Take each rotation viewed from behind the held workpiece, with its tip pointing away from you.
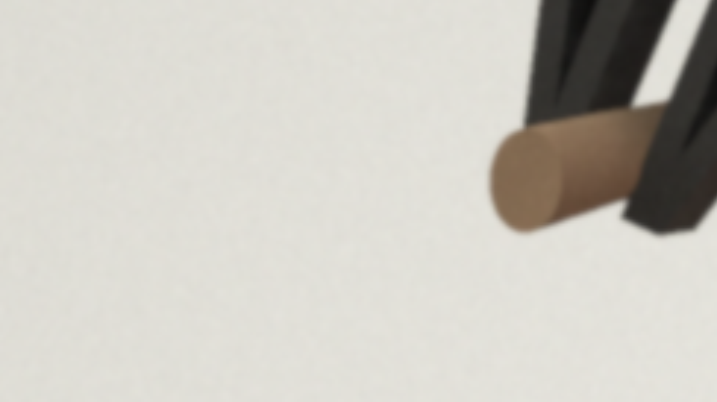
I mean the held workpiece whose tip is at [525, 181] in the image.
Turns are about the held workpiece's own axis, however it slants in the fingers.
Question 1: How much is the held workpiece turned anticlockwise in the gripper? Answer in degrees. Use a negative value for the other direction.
-18

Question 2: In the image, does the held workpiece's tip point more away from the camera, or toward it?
toward
